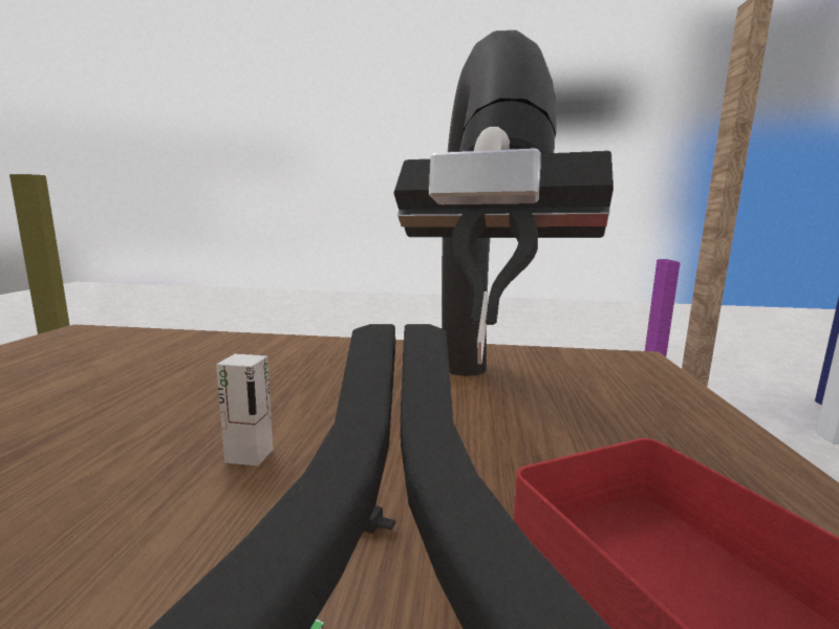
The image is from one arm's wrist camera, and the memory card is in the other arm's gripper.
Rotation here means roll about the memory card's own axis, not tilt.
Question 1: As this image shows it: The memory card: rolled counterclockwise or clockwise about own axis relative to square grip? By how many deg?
Clockwise, 4.7 deg
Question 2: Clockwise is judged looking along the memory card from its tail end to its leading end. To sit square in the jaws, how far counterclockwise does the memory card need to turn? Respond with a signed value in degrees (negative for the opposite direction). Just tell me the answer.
-4.7
